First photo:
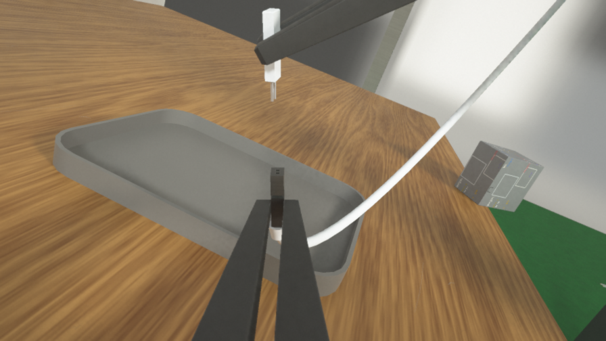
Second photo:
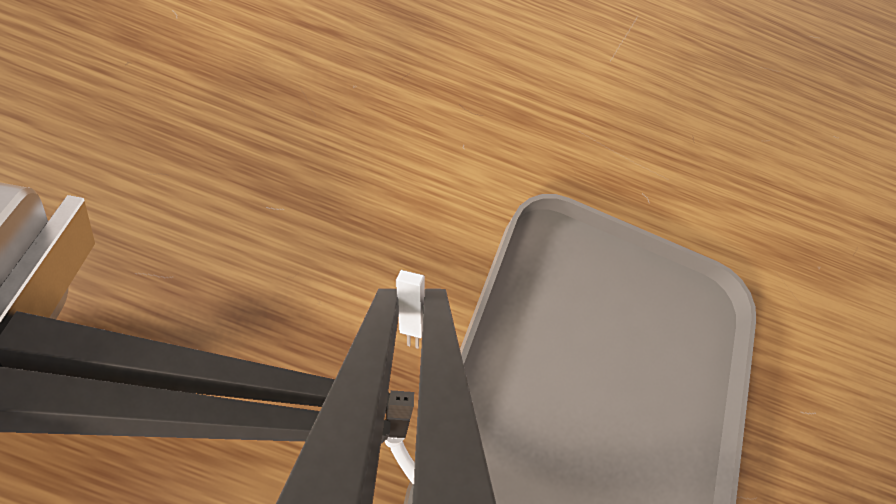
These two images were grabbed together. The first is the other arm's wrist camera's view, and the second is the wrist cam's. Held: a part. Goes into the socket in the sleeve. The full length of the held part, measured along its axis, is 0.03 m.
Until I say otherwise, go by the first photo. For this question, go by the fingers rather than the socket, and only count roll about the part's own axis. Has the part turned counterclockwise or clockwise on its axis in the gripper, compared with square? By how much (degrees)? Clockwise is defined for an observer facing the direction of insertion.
17° clockwise

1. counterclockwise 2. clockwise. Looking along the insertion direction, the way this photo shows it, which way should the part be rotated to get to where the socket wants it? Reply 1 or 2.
1

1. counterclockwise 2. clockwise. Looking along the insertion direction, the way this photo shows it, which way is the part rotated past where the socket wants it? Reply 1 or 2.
2

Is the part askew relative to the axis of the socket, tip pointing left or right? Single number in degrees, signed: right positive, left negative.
0

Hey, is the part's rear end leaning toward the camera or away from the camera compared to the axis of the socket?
toward

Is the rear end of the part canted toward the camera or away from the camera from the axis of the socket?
toward

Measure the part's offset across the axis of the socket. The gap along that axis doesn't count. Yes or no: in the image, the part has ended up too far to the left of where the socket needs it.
Yes
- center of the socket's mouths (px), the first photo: (277, 171)
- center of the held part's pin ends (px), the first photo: (273, 99)
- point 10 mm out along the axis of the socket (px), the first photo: (277, 147)
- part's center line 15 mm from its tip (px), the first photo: (272, 57)
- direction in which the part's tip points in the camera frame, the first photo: [-0.02, 0.84, 0.54]
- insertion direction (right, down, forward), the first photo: [-0.02, 0.91, 0.41]
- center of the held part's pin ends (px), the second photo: (413, 346)
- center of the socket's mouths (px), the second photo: (402, 398)
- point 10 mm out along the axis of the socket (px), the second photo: (405, 382)
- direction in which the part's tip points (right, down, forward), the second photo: [-0.02, 0.69, 0.72]
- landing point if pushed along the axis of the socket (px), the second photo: (402, 395)
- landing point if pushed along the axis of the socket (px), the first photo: (274, 171)
